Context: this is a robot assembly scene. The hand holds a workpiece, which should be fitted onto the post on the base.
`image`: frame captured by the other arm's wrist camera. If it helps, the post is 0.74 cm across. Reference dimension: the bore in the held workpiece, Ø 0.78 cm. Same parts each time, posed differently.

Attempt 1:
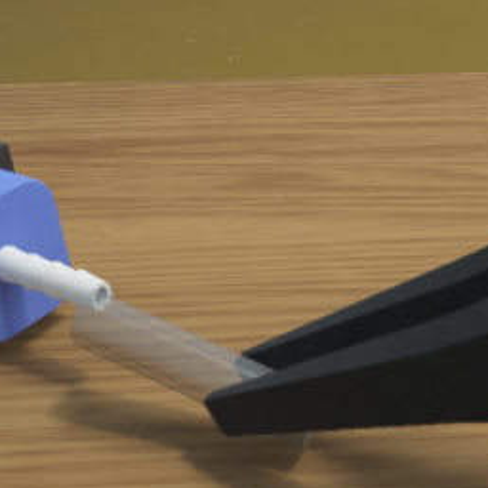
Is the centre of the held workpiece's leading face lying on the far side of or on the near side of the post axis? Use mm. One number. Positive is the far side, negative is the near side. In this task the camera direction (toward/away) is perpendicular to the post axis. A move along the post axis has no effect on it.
-6
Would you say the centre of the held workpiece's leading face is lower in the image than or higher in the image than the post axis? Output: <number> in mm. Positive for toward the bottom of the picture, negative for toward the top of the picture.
+5
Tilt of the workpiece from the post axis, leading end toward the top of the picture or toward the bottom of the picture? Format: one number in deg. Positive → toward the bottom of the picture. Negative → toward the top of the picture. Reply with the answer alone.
-5
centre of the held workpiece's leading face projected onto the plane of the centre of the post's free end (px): (76, 314)
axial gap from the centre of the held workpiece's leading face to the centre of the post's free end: 2 mm

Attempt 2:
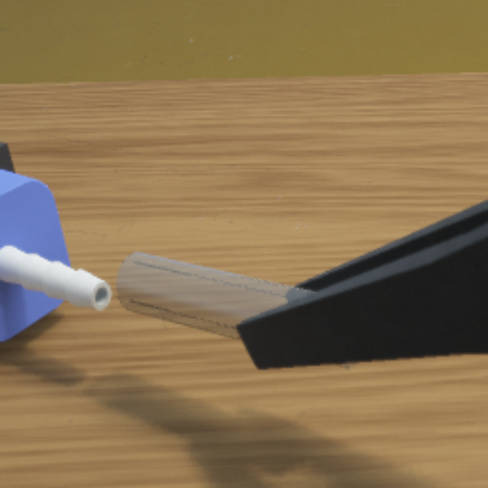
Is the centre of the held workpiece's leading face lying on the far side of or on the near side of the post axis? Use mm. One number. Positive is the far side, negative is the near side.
0
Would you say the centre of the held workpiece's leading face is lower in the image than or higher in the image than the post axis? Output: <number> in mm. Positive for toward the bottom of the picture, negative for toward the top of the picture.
-5
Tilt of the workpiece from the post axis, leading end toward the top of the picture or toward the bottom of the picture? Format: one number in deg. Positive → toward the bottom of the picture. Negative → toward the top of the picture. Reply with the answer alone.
+4
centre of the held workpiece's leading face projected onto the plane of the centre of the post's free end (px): (106, 272)
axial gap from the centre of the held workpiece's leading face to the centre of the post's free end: 7 mm

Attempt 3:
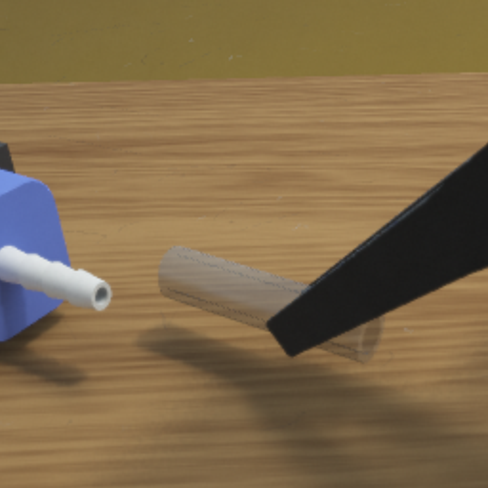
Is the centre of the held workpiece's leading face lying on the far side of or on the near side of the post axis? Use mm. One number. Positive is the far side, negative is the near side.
+20
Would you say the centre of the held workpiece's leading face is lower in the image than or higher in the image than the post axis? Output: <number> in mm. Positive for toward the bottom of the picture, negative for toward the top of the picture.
-9
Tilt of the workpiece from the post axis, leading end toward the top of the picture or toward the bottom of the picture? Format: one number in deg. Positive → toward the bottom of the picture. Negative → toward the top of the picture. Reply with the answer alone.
0
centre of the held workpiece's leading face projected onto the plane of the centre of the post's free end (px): (170, 271)
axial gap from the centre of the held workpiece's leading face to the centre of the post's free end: 1 mm

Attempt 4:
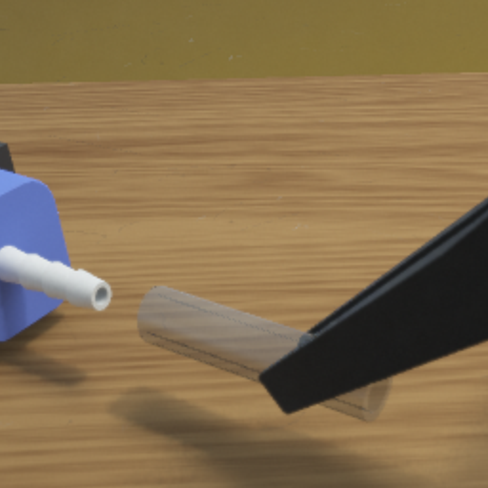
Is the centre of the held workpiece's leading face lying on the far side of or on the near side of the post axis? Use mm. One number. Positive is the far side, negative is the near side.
0
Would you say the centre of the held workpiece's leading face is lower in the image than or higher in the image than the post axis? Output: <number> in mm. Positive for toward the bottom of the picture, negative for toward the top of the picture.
0
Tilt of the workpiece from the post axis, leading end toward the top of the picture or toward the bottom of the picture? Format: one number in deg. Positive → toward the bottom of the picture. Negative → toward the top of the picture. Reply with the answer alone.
0
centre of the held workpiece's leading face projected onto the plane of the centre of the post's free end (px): (101, 296)
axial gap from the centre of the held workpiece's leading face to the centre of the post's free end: 14 mm
